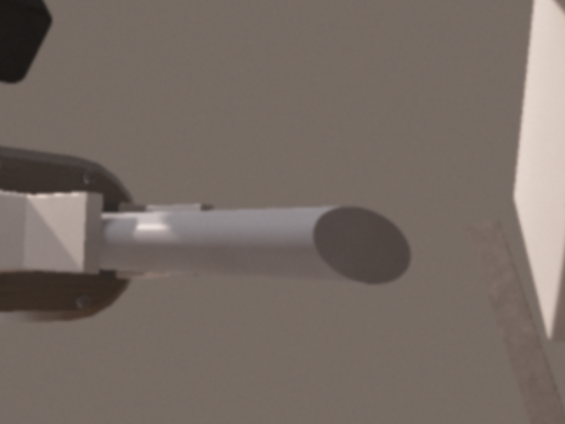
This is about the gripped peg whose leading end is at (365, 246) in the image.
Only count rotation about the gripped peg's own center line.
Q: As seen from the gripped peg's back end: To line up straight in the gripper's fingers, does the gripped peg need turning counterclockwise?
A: No
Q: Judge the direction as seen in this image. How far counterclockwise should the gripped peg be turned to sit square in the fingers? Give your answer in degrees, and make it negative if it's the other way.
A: 8
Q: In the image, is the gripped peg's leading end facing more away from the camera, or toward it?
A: Toward
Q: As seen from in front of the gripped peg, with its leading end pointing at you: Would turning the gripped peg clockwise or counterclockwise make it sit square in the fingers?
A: Counterclockwise
